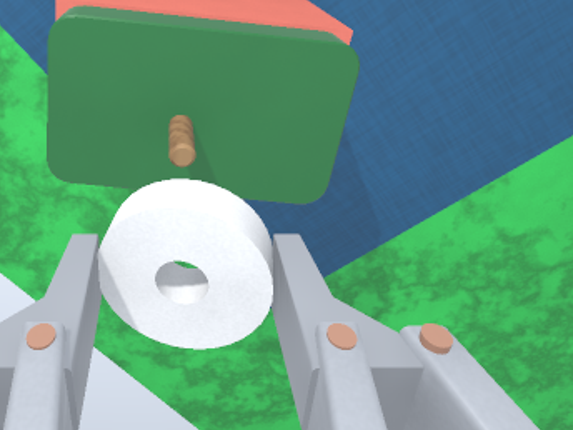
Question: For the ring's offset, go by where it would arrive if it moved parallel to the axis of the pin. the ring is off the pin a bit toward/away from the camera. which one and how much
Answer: away, 3.7 mm
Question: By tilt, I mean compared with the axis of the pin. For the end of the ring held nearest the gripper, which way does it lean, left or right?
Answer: left
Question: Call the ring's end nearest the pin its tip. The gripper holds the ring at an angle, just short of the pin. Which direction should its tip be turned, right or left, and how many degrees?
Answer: Left, 11 degrees
